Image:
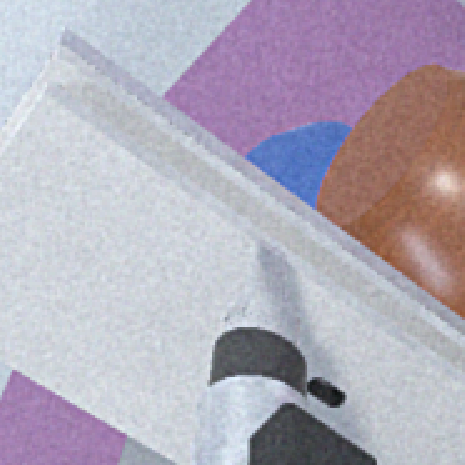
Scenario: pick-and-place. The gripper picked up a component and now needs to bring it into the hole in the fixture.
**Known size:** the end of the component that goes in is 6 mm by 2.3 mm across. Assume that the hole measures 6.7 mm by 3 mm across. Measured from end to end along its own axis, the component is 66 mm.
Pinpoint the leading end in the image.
(269, 251)

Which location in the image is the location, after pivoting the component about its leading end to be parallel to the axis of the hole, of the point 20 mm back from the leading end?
(275, 324)

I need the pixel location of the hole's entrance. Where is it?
(326, 392)

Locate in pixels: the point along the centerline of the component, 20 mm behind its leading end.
(262, 339)

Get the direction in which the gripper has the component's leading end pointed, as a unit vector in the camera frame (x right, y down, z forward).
[0.05, -0.70, 0.71]

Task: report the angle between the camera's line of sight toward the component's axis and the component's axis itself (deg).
36

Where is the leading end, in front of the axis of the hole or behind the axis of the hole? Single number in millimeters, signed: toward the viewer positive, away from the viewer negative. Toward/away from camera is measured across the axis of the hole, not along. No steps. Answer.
27.7

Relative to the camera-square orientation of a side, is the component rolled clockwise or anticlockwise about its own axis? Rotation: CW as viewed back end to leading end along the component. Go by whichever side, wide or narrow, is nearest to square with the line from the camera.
Clockwise

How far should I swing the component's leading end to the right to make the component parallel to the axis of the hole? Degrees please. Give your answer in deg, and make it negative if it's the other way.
-6

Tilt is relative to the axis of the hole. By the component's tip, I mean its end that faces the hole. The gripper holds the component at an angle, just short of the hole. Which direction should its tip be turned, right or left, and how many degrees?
Left, 6 degrees

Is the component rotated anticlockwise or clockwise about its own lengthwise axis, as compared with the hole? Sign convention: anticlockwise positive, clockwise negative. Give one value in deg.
1

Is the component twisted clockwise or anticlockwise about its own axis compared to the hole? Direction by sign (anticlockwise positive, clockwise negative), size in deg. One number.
1

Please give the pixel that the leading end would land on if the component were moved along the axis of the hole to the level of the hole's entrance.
(269, 245)

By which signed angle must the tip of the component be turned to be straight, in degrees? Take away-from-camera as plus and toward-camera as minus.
+7°

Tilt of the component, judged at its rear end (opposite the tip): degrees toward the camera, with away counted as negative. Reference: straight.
-7°
